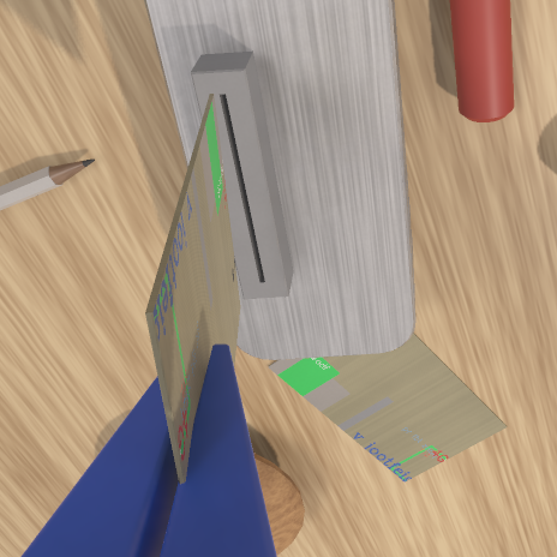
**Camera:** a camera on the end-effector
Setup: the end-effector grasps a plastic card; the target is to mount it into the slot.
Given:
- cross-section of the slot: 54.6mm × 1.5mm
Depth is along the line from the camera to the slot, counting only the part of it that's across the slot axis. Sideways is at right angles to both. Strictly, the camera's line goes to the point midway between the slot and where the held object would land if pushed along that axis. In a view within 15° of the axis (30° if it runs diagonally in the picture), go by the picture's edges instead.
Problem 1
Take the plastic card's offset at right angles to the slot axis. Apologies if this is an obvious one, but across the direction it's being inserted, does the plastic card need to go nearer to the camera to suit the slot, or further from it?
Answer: further
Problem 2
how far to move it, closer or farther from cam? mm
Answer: farther, 6.3 mm
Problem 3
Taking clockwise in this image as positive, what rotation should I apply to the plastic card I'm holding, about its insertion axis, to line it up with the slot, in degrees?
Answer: -4°
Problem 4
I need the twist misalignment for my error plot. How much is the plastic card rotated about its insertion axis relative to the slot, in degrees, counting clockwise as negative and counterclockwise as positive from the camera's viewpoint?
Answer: -4°
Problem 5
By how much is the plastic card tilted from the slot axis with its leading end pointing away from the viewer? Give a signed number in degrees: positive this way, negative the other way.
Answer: 6
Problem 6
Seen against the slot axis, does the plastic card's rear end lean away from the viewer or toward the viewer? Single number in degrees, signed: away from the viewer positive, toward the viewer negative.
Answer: -6
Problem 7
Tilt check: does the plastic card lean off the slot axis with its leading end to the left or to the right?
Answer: Left
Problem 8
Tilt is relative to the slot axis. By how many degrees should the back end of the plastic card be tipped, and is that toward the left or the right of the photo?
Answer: 4°, toward the left.
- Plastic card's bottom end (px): (226, 207)
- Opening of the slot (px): (244, 195)
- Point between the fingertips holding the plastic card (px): (209, 357)
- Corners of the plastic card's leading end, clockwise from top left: (210, 99), (214, 99), (240, 301), (236, 301)
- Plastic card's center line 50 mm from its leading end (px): (206, 330)
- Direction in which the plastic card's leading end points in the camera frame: [-0.15, -0.50, 0.85]
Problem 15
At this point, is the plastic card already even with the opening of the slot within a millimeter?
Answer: No
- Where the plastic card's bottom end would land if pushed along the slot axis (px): (239, 171)
